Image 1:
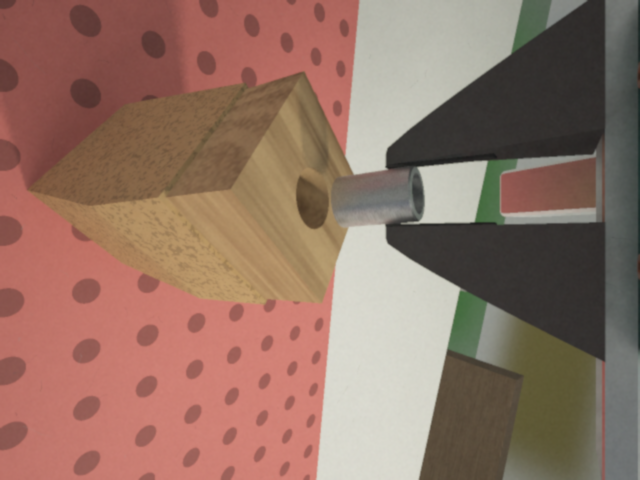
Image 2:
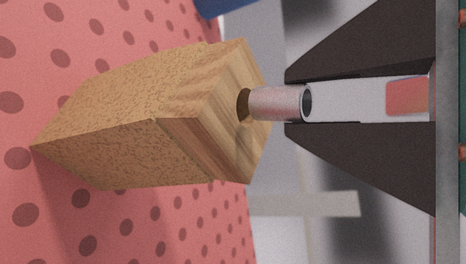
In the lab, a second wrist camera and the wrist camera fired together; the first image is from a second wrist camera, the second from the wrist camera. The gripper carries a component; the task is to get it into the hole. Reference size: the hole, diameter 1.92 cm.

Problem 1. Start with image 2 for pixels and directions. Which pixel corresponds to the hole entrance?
[247, 107]
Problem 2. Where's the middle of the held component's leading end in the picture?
[257, 103]
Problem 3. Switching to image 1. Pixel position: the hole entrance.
[313, 198]
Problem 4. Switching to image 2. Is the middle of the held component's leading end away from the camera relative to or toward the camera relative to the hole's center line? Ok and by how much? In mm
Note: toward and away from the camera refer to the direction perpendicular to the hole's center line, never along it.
Toward, 4 mm
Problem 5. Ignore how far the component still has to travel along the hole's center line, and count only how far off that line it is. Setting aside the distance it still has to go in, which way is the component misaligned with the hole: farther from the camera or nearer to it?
Nearer
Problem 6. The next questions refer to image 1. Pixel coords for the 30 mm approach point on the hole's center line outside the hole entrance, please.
[408, 189]
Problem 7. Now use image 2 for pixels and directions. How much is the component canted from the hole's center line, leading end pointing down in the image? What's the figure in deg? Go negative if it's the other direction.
-2
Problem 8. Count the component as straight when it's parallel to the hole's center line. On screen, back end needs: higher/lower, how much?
Higher, 2°
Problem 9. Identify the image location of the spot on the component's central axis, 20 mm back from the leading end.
[299, 103]
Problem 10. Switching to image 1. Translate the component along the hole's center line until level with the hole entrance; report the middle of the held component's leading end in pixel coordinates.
[320, 203]
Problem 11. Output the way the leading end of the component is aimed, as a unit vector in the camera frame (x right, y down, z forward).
[-0.86, 0.06, 0.51]
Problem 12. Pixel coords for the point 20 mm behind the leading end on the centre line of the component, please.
[406, 194]
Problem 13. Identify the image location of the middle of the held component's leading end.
[342, 202]
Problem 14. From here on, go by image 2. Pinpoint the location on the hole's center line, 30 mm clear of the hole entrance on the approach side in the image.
[308, 105]
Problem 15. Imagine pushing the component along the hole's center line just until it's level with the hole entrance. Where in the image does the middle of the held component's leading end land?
[242, 104]
